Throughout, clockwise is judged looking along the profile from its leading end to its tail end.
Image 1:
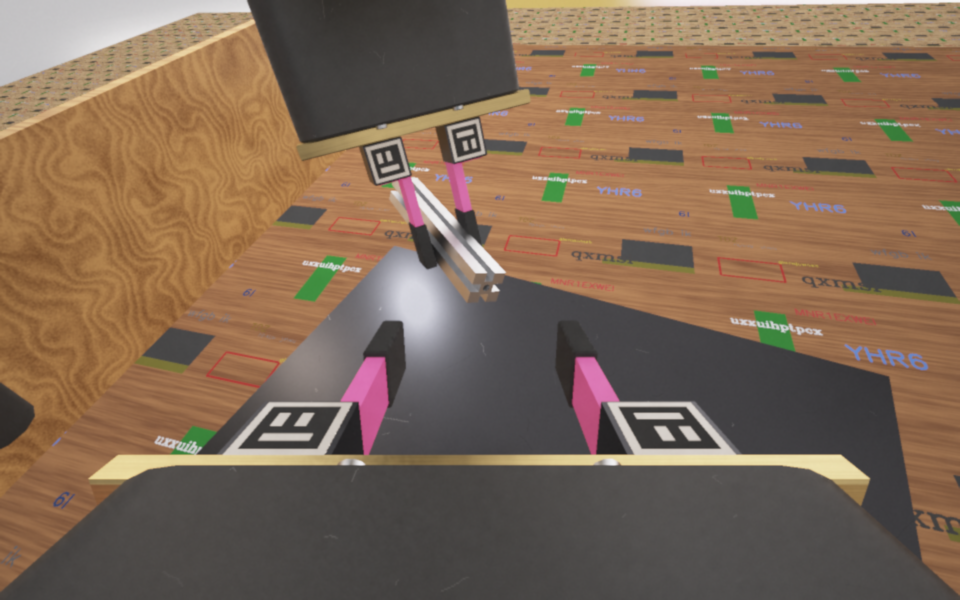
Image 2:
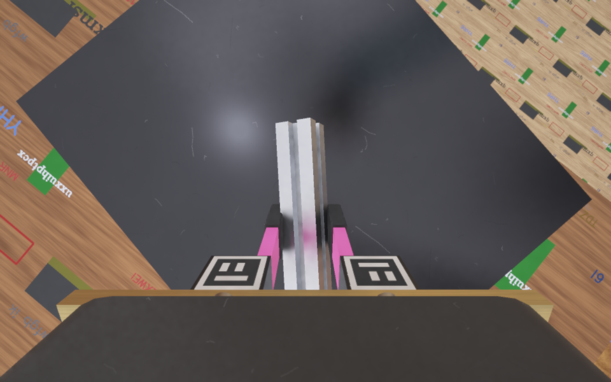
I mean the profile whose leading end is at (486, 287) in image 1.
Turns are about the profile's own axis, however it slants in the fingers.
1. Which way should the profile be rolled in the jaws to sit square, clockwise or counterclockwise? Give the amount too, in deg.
counterclockwise, 23°
